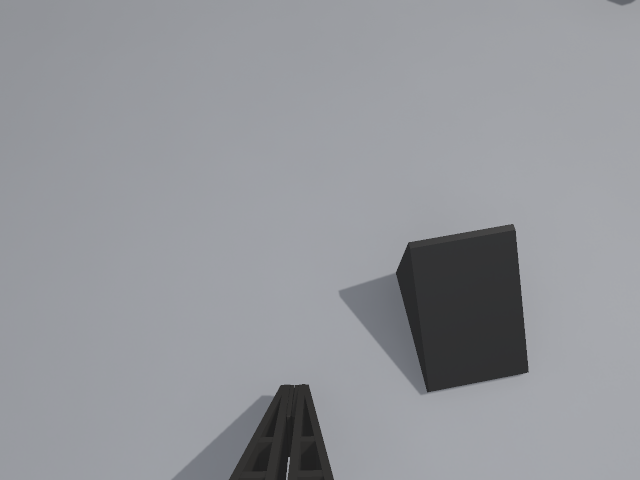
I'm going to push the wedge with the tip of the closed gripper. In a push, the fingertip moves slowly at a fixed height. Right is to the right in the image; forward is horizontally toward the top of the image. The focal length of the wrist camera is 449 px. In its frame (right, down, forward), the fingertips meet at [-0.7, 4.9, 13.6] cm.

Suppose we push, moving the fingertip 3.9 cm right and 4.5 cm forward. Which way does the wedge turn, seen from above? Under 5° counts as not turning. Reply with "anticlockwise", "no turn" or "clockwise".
clockwise

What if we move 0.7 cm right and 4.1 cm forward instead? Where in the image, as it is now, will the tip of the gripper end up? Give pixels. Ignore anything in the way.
[319, 274]
